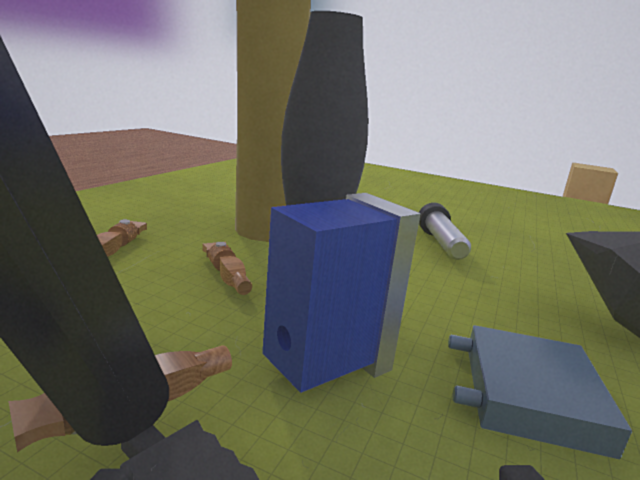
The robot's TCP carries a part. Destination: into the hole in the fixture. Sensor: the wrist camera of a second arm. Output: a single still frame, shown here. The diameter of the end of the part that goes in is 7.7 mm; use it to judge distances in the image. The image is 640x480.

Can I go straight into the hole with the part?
Yes. It's lined up and straight, so slide it straight in.
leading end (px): (226, 357)
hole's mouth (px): (284, 338)
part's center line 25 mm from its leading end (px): (143, 383)
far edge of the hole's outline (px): (278, 340)
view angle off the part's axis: 68 degrees
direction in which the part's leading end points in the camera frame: [0.79, -0.14, 0.59]
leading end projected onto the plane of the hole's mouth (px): (284, 339)
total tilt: 0 degrees
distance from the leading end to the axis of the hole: 0 mm
